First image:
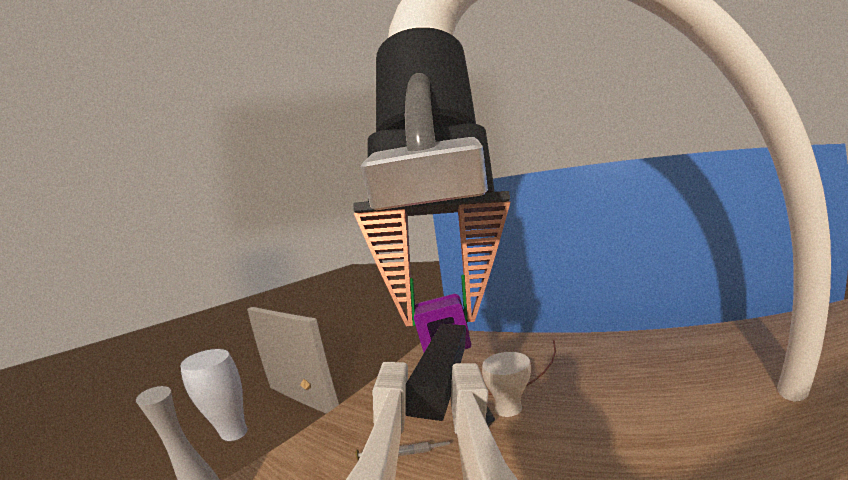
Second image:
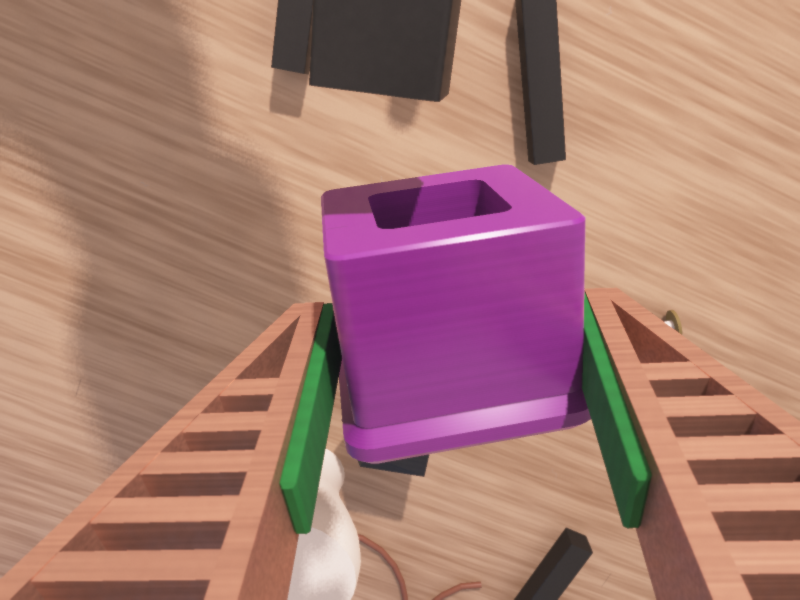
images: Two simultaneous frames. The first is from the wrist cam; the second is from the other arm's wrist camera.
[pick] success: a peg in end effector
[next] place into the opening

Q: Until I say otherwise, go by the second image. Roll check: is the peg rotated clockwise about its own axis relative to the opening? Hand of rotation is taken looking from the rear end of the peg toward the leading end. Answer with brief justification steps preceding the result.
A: Across its leading end, its midline runs from [324, 82] to [444, 97]
Matched to the opening, that would run from [322, 83] to [443, 96]
So it's rolled about 16° clockwise
=> Yes
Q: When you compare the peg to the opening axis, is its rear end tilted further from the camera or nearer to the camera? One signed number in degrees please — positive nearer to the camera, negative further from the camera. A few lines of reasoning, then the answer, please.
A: If it were straight, the peg would be seen about 84° from end-on
It's seen about 86° from end-on
Its rear end leans 86 - 84 = 2° further from the camera, so its leading end points nearer to the camera
=> -2
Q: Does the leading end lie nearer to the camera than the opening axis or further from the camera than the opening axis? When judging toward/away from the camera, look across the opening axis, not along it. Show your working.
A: The second image: leading end at [384, 89], opening at [434, 202]
The first image: leading end at [452, 336], opening at [443, 332]
Let g be the gap along the axis, d the offset away from the second image's camera, and s the offset to the right in the second image
s ≈ -4.6 mm
In the second image it looks 13.0 mm out along the axis: 0.96 g + 0.28 d + 0.01 s = 13.0
In the first image it looks 3.1 mm out along the axis: 0.29 g + 0.96 d - 0.03 s = 3.1
Solving: g = 13.9 mm, d = -1.1 mm
=> Nearer
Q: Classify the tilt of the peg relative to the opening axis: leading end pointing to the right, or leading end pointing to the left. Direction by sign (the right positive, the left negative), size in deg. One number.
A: -13
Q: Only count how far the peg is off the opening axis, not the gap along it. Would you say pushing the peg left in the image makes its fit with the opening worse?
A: Yes
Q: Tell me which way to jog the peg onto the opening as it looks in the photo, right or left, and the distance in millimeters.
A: Right, 4.6 millimeters
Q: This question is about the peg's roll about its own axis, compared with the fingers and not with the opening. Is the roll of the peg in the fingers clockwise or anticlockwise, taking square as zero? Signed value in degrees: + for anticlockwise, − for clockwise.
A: 0
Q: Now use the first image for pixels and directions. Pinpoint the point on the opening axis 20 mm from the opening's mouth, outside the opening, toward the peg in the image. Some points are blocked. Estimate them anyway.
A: [444, 343]
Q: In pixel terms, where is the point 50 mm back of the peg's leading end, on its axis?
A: [433, 381]
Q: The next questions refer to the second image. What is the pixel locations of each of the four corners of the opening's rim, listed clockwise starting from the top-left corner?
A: [366, 195], [480, 178], [516, 210], [378, 231]
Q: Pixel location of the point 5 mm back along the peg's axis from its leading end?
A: [388, 41]
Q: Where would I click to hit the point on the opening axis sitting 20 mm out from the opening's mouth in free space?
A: [418, 25]
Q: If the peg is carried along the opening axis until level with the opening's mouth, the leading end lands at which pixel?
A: [398, 208]
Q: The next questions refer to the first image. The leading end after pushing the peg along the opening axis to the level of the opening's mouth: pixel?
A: [450, 329]
